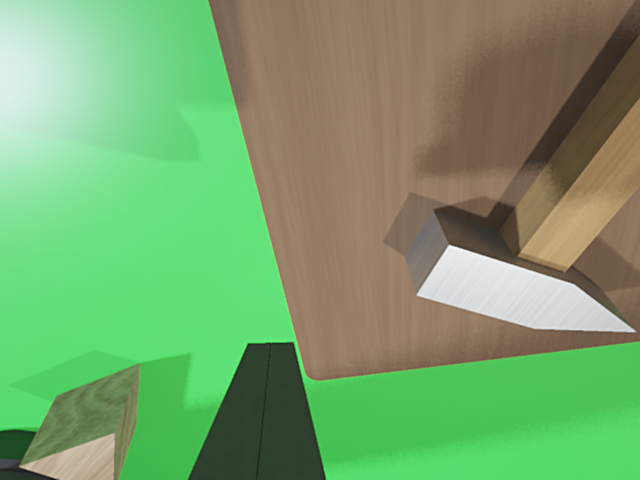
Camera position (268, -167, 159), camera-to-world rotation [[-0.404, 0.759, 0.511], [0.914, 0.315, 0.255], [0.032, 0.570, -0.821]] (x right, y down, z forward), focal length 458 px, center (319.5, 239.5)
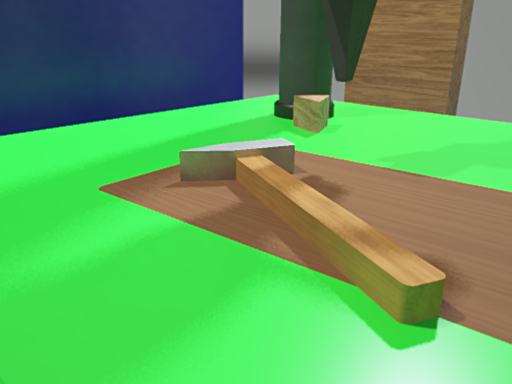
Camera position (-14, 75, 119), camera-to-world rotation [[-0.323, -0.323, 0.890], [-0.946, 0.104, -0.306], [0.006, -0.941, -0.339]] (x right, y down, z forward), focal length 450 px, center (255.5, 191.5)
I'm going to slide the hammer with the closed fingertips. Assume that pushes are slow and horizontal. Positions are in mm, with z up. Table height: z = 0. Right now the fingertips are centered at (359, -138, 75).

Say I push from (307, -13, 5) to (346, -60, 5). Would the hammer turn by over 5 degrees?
Yes.
